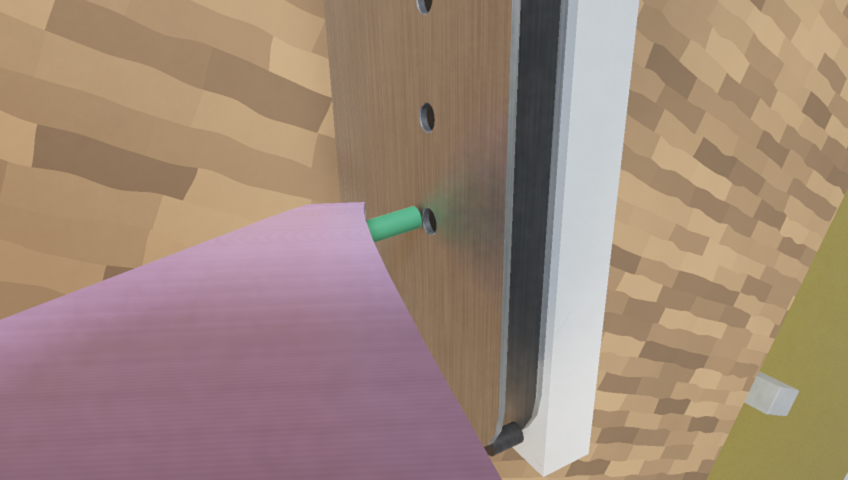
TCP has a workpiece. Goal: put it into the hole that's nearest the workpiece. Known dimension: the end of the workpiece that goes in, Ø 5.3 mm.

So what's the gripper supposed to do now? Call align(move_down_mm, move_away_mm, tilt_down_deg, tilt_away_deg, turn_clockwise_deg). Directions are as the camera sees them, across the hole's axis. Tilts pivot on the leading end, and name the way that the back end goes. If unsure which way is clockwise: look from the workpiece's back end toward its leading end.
align(1.6, -4.5, -6, -5, 0)
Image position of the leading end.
[416, 216]
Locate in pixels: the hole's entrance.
[429, 221]
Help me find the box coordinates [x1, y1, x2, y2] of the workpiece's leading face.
[411, 205, 422, 227]
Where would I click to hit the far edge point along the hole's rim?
[423, 222]
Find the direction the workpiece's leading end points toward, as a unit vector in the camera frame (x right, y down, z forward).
[0.88, -0.30, 0.36]
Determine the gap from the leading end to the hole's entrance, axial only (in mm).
0 mm
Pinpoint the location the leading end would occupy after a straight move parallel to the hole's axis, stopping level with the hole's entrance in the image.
[418, 216]
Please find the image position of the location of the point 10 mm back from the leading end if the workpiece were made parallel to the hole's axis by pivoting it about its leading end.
[377, 224]
